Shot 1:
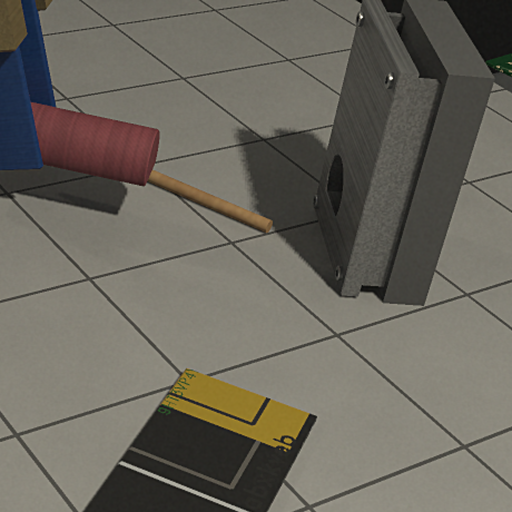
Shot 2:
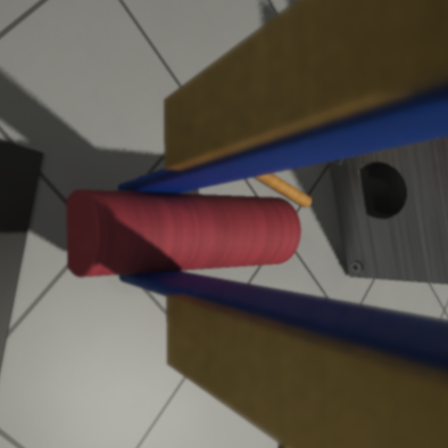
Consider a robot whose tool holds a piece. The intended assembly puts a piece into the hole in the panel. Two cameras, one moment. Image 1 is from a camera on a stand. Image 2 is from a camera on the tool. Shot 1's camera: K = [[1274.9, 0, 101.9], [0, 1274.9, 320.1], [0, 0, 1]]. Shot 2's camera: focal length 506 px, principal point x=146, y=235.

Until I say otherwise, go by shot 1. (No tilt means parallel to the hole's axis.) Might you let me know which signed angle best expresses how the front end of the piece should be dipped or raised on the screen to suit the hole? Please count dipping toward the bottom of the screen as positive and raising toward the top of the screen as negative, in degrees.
-8°
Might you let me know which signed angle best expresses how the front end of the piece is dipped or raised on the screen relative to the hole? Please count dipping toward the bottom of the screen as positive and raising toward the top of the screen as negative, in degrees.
+8°
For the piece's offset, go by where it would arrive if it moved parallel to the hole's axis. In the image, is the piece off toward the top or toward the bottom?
Top
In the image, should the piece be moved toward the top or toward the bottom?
Bottom
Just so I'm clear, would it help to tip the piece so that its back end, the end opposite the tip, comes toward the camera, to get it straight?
Yes
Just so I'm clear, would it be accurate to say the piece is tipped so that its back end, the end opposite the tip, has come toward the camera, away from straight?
No
